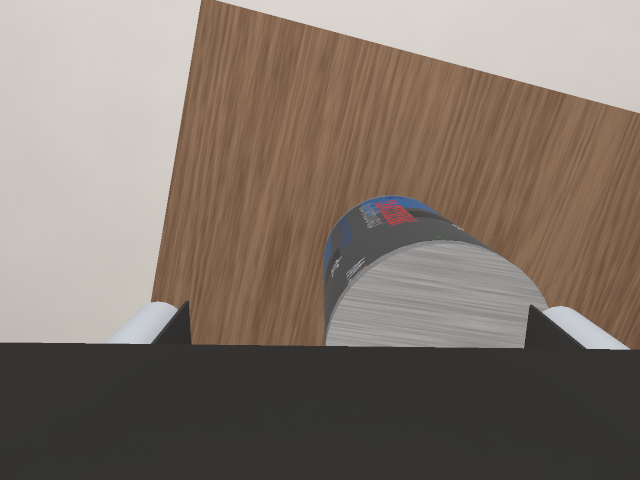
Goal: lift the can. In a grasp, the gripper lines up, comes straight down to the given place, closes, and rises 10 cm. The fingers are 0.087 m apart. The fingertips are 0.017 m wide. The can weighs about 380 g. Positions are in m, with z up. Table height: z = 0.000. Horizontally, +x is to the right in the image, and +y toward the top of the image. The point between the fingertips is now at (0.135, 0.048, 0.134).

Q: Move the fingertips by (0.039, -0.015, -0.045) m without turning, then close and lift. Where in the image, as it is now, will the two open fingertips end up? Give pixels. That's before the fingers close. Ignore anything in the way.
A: (335, 317) and (573, 320)

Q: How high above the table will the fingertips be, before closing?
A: 0.090 m

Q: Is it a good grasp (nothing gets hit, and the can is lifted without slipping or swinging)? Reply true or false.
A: false

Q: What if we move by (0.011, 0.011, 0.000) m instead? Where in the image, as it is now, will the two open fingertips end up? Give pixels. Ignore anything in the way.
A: (232, 289) and (575, 293)
